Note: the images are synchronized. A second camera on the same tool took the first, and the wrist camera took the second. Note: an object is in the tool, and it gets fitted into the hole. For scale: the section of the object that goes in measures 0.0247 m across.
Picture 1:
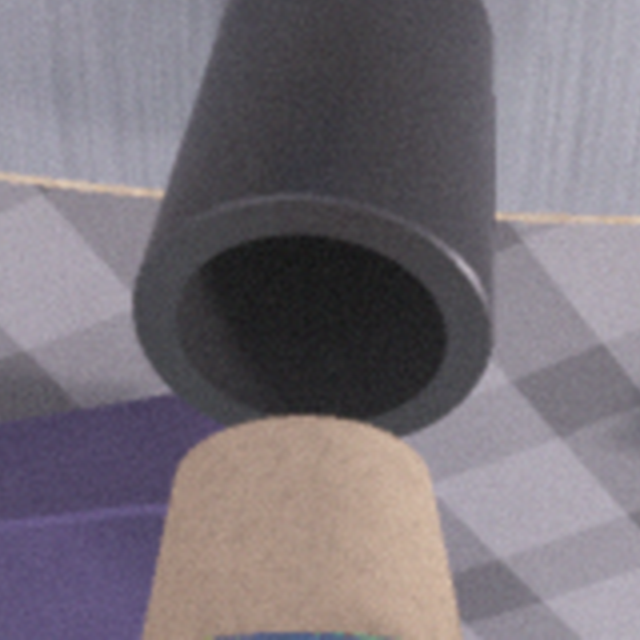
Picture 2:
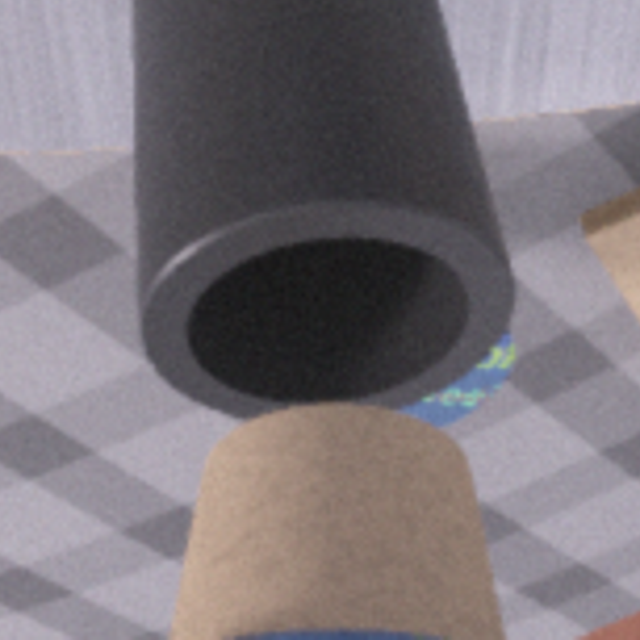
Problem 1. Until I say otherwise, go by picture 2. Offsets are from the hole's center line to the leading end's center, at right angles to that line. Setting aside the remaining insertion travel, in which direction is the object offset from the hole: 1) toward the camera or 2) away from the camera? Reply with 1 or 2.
1

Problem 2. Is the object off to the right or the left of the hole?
It's off to the left.

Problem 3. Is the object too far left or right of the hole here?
left

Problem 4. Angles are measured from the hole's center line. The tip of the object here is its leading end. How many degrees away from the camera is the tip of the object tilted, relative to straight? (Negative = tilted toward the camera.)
5°

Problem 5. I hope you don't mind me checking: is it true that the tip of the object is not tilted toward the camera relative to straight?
Yes

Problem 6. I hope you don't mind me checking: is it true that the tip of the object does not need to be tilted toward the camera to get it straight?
No

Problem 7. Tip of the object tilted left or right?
Right

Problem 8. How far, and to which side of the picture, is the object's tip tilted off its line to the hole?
6° to the right
